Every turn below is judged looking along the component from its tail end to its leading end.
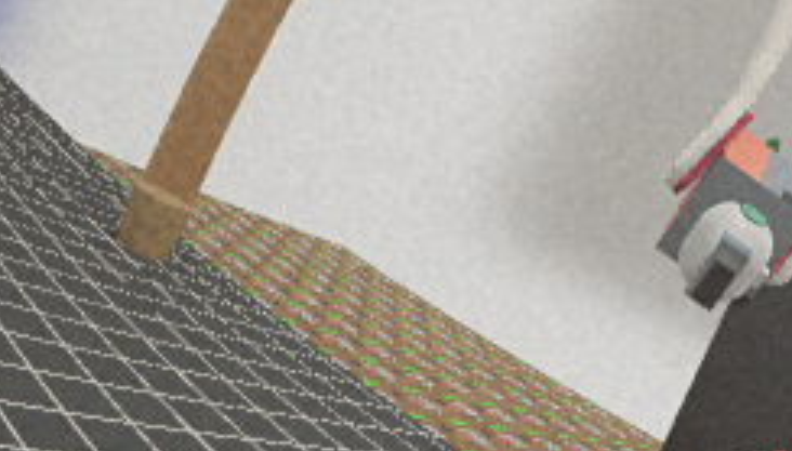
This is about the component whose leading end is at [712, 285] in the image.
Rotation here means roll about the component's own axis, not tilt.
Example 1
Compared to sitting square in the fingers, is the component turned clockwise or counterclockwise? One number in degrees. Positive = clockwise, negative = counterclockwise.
10.0
